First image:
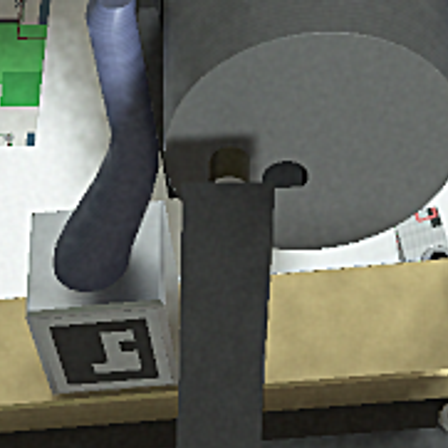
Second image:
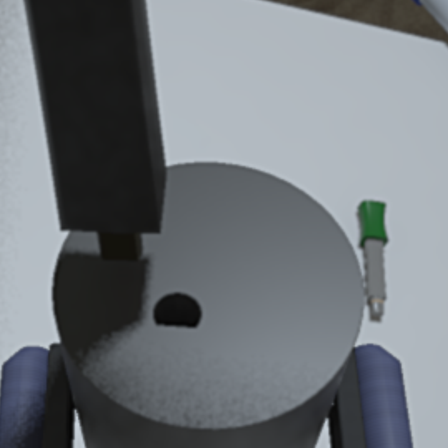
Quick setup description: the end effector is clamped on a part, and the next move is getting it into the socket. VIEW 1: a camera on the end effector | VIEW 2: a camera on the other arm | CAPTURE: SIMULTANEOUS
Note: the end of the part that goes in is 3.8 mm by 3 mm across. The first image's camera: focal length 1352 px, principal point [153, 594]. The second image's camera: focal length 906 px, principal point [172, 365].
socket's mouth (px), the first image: [285, 177]
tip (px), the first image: [230, 162]
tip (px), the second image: [121, 251]
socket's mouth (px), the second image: [177, 313]
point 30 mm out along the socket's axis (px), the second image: [179, 51]
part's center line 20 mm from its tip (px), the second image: [95, 62]
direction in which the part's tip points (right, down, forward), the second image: [0.04, 0.54, 0.84]
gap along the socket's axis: 2.2 mm
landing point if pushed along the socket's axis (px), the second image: [122, 265]
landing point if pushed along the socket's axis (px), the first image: [229, 144]
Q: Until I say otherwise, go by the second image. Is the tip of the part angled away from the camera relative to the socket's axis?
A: no
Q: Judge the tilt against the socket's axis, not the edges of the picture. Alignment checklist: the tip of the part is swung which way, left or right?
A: right
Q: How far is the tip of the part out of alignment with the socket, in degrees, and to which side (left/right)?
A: 2.0 degrees, right
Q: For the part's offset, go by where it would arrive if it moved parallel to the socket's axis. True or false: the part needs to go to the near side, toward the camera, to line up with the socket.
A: True
